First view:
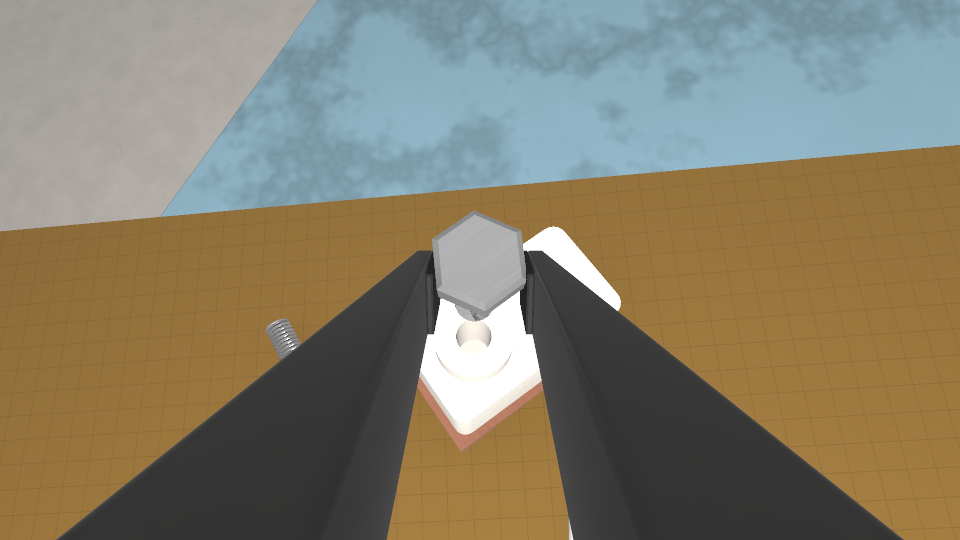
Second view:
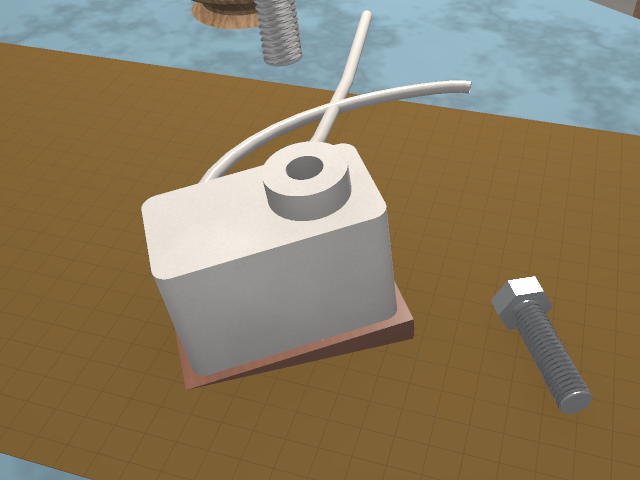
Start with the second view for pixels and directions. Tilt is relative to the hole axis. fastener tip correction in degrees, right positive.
3
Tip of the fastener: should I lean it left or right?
Right.
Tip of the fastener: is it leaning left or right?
Left.
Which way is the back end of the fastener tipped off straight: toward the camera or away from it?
The back end is tipped away from the camera.
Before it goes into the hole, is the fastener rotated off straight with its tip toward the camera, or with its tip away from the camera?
It's rotated with its tip toward the camera.
